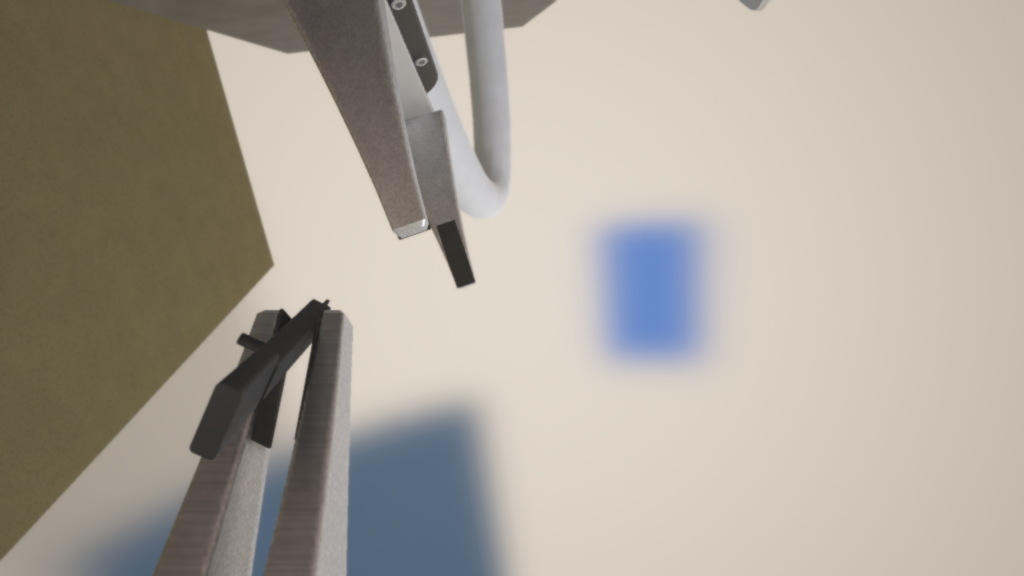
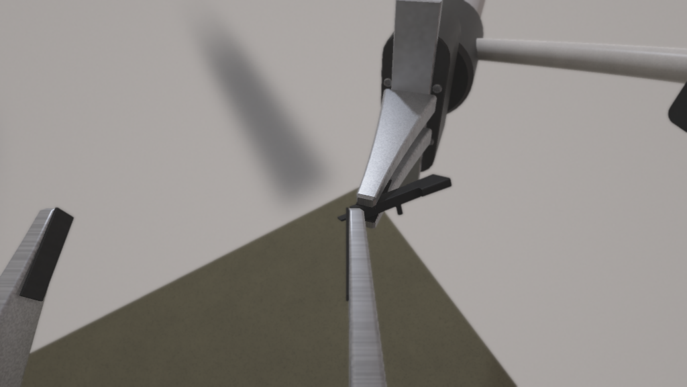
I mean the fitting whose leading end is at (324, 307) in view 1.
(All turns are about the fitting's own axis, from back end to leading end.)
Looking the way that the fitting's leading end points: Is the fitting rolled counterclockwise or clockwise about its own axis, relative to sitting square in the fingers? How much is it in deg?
clockwise, 29°
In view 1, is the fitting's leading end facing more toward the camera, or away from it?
away
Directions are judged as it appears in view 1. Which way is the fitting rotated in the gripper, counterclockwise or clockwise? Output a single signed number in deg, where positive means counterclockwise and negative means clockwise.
-29
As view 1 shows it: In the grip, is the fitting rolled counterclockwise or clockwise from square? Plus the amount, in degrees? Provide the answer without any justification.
clockwise, 29°
